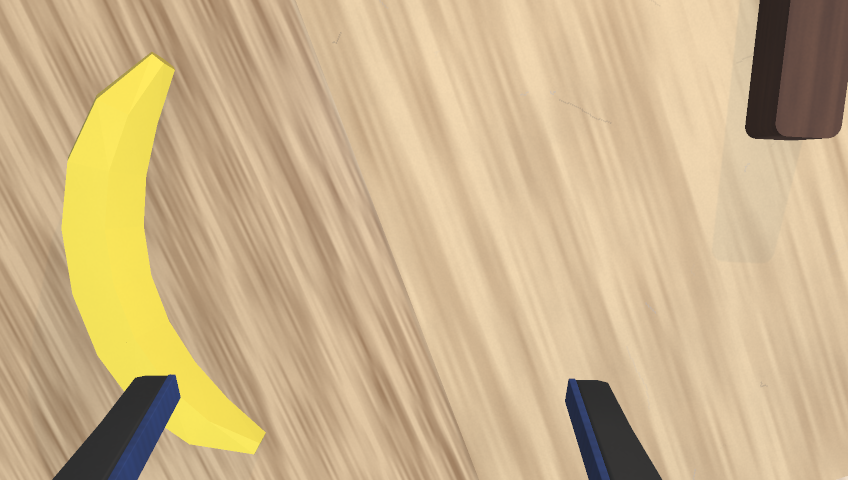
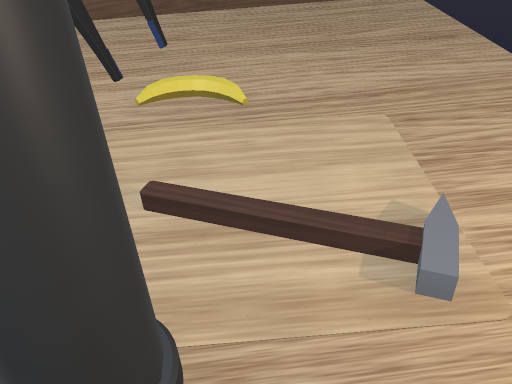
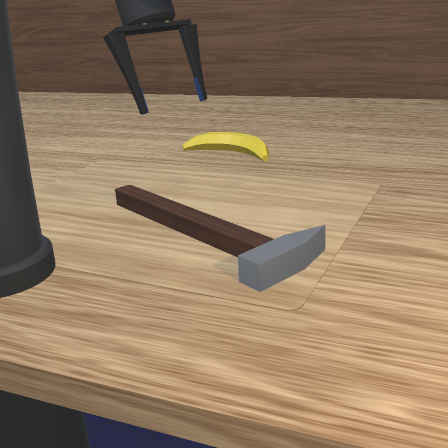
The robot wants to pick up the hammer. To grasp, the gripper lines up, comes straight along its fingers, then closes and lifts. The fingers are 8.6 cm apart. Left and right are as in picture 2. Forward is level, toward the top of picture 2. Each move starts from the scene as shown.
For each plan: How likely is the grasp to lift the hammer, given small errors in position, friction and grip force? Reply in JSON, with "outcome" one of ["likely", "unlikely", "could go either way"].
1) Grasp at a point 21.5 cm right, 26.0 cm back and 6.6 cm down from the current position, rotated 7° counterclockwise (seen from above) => {"outcome": "unlikely"}
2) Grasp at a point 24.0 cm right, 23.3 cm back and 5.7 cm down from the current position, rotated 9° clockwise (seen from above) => {"outcome": "unlikely"}
